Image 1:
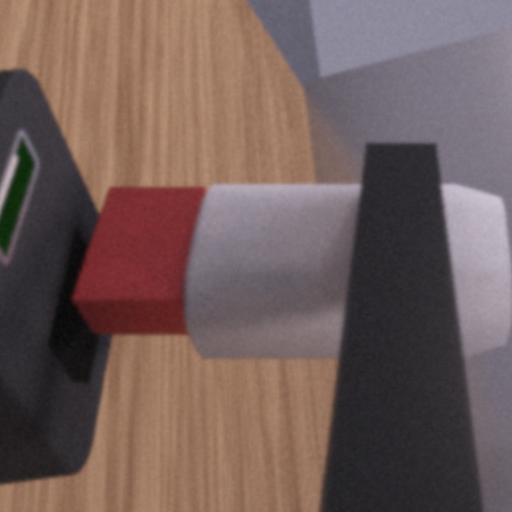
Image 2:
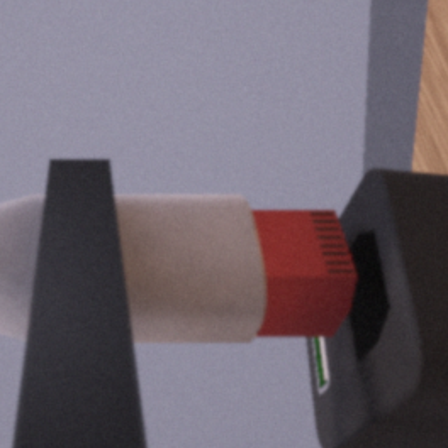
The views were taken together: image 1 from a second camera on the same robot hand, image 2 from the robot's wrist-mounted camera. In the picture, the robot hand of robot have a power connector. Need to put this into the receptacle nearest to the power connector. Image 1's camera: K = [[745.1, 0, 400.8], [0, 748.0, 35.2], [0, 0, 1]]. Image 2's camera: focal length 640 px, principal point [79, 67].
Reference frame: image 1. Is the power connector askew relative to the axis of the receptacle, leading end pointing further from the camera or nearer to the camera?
Further

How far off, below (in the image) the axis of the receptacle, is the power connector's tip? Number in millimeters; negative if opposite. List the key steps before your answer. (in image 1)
Leading end at [106, 269], receptacle at [81, 313]
Gap along the axis ≈ 3.1 mm
Pushed straight in, it lands at [81, 272]
Its miss has a component of 41.2 px toward the top of the picture
Scale that way ≈ 8.27 px/mm
Offset = 41.2 / 8.27 = 5.0 mm
Answer: -5.0

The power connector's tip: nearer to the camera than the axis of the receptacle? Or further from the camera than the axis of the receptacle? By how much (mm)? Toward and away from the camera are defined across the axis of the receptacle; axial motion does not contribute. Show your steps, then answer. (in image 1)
Image 1: leading end at [106, 269], receptacle at [81, 313]
Image 2: leading end at [332, 266], receptacle at [364, 289]
Let g be the gap along the axis, d the offset away from image 1's camera, and s the offset downward in image 1
s ≈ -5.0 mm
In image 1 it looks 2.9 mm out along the axis: 0.95 g + 0.33 d + 0.01 s = 2.9
In image 2 it looks -2.8 mm across the axis (down is positive): -0.85 d + 0.53 s = -2.8
Solving: g = 3.0 mm, d = 0.2 mm
Answer: Further, 0.2 mm

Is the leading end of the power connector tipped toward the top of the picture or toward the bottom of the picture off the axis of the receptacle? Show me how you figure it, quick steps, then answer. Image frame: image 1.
Leading end at [106, 269]
50 mm back along its center line: [494, 269]
If it were straight, that would be at [487, 226]
The difference has a component of 43.5 px toward the bottom of the picture
At about 7.95 px/mm, that's 43.5 / 7.95 = 5.5 mm
Its back end leans asin(5.5 / 50) = 6° that way, so its leading end points toward the top of the picture
Answer: Up

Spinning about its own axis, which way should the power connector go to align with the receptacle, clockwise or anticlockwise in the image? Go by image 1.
It should go clockwise.

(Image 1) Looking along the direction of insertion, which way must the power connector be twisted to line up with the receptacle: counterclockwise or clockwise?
clockwise
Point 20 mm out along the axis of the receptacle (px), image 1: [240, 294]
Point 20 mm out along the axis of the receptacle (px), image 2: [222, 273]
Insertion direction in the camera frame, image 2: [0.99, 0.08, -0.09]
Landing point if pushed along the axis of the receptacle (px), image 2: [353, 268]
